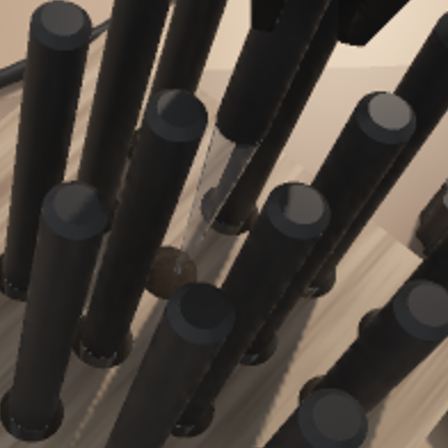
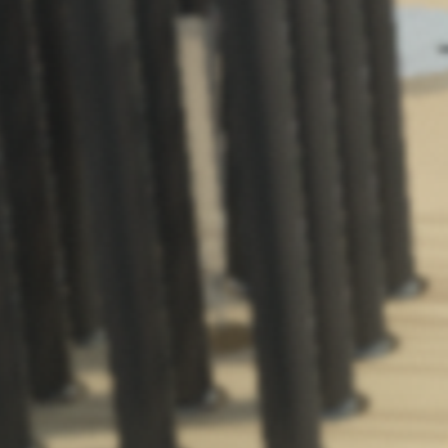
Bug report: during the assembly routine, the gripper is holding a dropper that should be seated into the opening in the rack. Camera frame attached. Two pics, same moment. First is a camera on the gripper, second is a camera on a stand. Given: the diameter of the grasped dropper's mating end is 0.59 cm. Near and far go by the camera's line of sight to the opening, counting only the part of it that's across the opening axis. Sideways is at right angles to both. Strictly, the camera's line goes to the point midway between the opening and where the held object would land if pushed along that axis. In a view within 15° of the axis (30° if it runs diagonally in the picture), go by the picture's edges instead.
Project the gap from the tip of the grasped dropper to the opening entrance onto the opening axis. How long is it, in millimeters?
1.8 mm
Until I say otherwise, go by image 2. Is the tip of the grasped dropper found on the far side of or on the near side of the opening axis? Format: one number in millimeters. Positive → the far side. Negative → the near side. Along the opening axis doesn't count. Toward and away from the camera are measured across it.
-1.3
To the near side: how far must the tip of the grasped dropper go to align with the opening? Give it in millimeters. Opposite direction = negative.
-1.3
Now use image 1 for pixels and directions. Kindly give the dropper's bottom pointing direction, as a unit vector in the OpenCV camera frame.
[-0.11, 0.38, 0.92]
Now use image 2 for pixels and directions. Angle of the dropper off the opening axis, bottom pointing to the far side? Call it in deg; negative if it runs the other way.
0
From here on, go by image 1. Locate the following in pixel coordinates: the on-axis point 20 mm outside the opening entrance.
(197, 201)
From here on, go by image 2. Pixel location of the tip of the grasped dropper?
(220, 327)
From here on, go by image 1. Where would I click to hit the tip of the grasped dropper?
(178, 270)
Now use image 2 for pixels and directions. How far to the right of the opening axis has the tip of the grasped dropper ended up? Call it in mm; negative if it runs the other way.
0.0
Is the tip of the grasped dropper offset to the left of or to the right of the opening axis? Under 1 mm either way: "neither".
neither
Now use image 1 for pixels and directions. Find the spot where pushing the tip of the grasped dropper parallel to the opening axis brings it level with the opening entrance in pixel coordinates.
(176, 276)
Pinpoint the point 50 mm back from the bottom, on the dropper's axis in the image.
(275, 45)
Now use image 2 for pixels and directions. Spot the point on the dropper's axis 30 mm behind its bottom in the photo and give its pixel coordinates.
(193, 62)
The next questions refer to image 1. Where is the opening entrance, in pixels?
(167, 272)
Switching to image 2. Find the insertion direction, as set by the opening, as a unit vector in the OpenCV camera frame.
[-0.01, 0.84, 0.55]
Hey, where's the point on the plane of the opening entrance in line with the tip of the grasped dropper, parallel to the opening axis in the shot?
(222, 343)
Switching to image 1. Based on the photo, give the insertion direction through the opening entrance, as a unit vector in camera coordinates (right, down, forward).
[-0.11, 0.38, 0.92]
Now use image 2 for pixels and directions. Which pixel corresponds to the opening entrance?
(221, 337)
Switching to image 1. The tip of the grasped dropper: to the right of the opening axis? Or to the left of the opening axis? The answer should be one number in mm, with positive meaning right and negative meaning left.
1.3
